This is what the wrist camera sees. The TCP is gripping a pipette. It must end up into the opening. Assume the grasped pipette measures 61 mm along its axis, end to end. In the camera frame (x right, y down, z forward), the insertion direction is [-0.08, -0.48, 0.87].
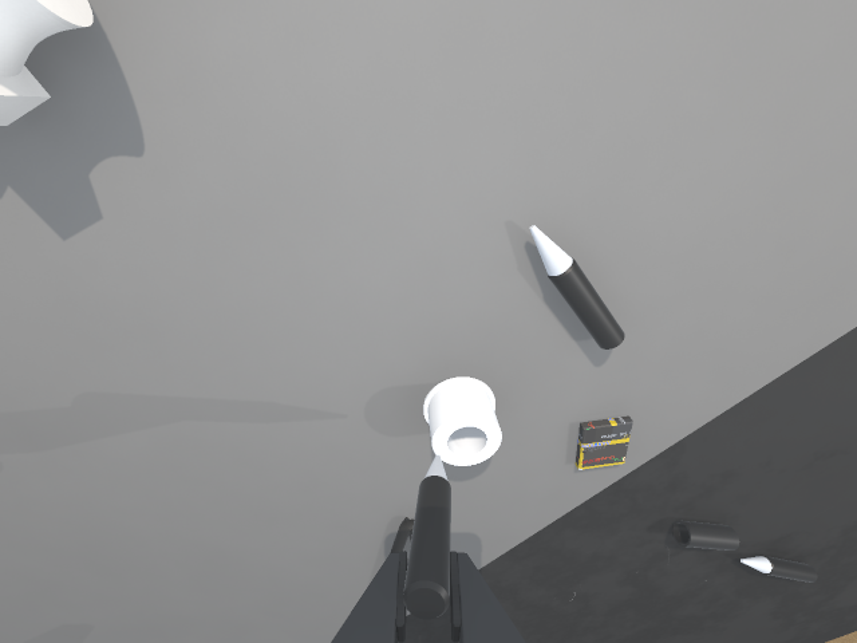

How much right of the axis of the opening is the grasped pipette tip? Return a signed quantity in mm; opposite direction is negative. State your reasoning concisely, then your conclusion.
Tip at (437, 456), opening at (467, 441)
Gap along the axis ≈ 6.6 mm
Pushed straight in, it lands at (436, 443)
Its miss has a component of 30.8 px left
Scale that way ≈ 2.51 px/mm
Offset = 30.8 / 2.51 = 12.3 mm
=> -12.3
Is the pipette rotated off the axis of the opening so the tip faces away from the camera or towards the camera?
Away
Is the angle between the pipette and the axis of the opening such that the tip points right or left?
Right
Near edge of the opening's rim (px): (465, 427)
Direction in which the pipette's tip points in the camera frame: [0.07, -0.21, 0.97]
